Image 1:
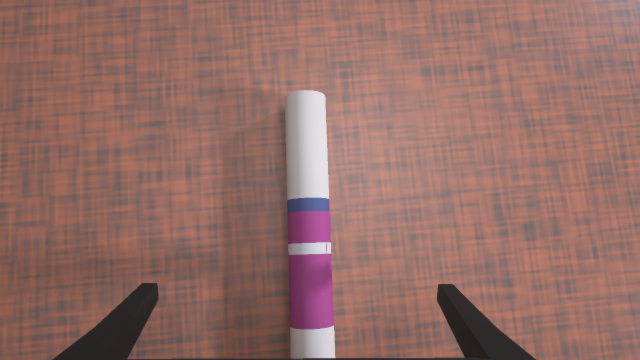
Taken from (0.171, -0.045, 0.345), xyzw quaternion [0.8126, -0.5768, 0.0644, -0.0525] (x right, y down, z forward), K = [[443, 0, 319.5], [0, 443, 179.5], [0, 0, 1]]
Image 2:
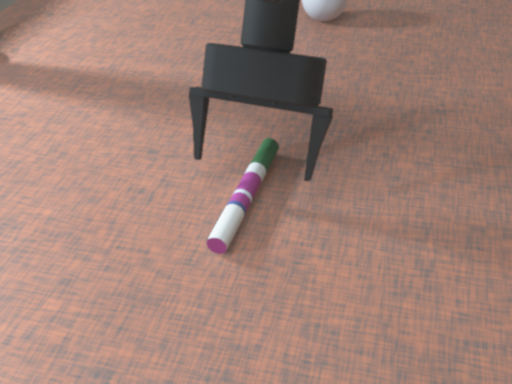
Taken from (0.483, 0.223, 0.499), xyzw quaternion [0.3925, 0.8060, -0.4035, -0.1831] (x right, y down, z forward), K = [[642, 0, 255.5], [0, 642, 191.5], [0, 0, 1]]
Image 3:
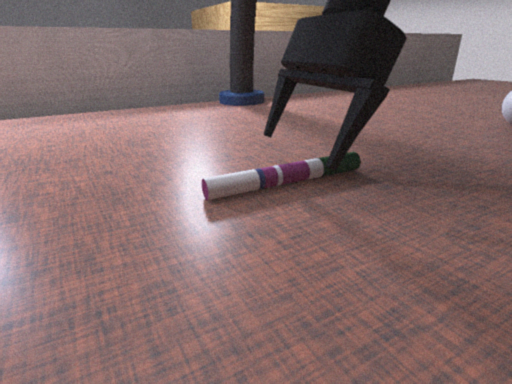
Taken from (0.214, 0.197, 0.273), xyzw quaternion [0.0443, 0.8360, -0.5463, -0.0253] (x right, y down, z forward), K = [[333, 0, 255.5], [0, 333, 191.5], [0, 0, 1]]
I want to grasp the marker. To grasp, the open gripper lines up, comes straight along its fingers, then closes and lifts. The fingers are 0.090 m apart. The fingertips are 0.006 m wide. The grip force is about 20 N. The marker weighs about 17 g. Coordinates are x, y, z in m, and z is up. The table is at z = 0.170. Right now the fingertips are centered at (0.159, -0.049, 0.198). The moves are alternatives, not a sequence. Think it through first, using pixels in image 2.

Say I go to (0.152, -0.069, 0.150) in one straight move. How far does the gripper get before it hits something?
Path of the gripper's tip: (251, 169) to (239, 202)
Height above the table: 0.028 m to -0.020 m
After 0.031 m, a finger hits the table at (193, 178).
Answer: About 0.031 m

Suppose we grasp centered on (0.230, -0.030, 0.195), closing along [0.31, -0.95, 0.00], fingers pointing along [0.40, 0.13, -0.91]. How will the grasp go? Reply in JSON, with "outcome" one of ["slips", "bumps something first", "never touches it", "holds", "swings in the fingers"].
Open fingertips: (155, 214) and (269, 240)
Their height above the table: 0.025 m
Way in: clear.
Between the pads: nothing. They close 0.019 m to the side of it.
Answer: {"outcome": "never touches it"}

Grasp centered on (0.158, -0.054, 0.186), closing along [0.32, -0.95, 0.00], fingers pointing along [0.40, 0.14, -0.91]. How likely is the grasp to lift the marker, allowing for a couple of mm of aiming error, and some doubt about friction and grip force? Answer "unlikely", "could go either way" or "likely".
Open fingertips: (198, 169) and (300, 189)
Their height above the table: 0.016 m
Way in: clear.
The fingers overlap it by 0.001 m from their tips.
They meet a corner or a slope.
That's too steep for friction to hold.
Answer: unlikely
